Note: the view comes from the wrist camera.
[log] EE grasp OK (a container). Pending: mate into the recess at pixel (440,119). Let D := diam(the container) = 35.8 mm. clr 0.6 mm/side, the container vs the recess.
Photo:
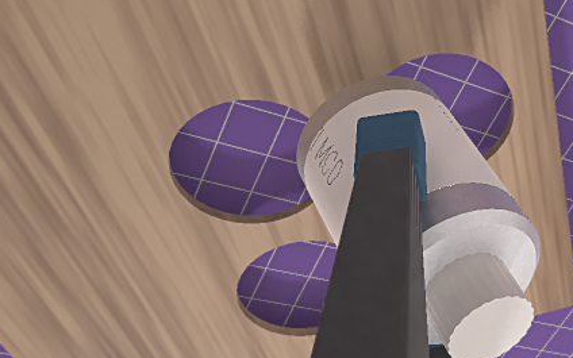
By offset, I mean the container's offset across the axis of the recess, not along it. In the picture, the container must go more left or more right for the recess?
More right
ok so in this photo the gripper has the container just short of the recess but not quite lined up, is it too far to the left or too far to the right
too far to the left
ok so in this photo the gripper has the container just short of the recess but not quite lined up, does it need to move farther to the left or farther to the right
farther to the right
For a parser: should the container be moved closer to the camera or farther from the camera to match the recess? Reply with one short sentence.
It should be moved farther from the camera.
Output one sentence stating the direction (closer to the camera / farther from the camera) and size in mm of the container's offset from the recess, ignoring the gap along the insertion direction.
The container is 6 mm closer to the camera.
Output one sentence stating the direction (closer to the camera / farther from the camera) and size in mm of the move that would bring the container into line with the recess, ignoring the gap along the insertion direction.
Move it 6 mm farther from the camera.
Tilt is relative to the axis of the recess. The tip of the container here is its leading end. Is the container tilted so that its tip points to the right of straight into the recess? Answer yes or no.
no
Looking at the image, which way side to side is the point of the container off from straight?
Left
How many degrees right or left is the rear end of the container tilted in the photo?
14° right.
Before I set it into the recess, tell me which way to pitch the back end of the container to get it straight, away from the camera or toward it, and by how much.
Toward the camera by 4°
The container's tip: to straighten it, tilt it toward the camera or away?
Away, by 4°.
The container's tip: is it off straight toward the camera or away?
Toward, by 4°.
